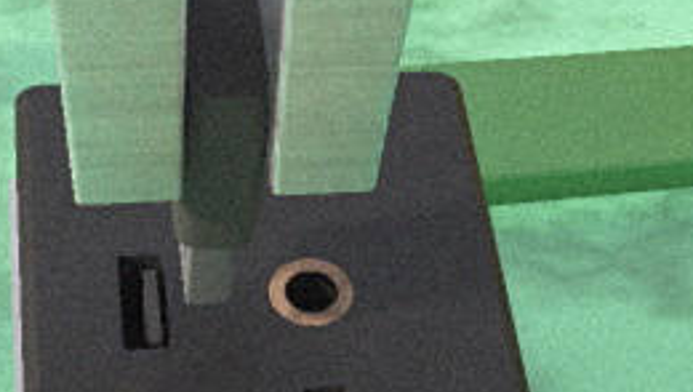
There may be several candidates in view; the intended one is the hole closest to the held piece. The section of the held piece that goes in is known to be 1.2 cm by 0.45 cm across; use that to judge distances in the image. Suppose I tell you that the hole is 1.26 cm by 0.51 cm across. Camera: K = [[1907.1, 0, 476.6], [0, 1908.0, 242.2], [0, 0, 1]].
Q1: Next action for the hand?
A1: Swing the held piece's tail end 2° left, pivoting on its tip. Shift the held piece 6 mm left and 1 mm closer to the camera. Then push it straight in.

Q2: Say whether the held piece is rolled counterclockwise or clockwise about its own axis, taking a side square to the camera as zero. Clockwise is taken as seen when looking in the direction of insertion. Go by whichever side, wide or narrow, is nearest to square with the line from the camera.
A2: Counterclockwise
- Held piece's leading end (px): (202, 258)
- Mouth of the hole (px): (143, 301)
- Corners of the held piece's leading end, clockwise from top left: (176, 215), (219, 214), (229, 303), (185, 305)
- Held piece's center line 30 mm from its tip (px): (221, 58)
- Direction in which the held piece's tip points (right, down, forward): [-0.17, 0.62, 0.76]
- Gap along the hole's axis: 7 mm
